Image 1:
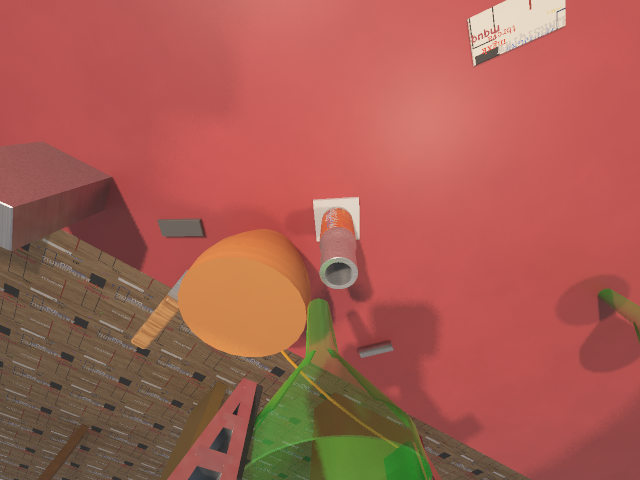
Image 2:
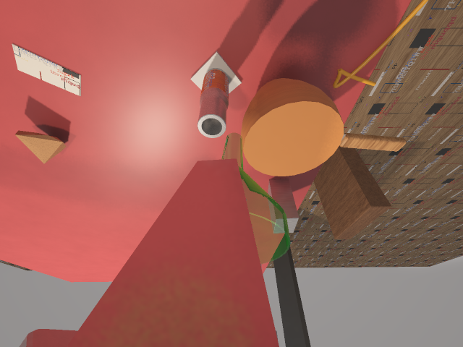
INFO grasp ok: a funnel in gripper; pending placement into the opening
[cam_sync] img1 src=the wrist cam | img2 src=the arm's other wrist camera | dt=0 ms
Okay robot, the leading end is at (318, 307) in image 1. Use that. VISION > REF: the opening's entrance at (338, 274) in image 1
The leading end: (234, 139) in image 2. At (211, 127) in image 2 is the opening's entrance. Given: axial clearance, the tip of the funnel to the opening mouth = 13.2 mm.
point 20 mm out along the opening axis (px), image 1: (339, 297)
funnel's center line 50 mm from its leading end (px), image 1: (325, 398)
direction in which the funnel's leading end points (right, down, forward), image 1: [-0.06, -0.43, 0.90]
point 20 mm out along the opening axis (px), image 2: (210, 144)
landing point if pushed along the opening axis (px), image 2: (233, 128)
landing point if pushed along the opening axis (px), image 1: (319, 291)

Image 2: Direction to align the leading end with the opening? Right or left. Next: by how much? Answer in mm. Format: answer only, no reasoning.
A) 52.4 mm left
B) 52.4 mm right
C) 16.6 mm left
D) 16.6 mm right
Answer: C

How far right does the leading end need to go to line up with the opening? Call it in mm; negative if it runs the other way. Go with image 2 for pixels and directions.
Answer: -16.6

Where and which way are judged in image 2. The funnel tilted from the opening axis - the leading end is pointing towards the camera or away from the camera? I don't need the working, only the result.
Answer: away

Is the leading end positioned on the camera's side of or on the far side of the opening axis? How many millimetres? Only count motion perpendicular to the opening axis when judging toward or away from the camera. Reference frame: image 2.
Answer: far side, 0.1 mm
